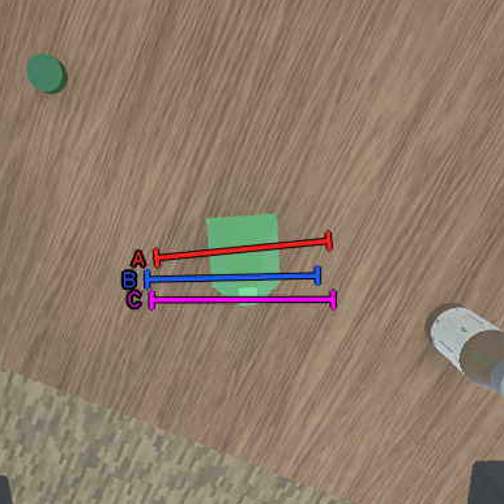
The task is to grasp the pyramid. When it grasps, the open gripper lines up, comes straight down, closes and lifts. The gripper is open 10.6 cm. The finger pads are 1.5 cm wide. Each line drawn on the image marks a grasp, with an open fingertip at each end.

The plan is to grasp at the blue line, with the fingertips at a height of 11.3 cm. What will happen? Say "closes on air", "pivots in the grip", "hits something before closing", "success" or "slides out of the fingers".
success
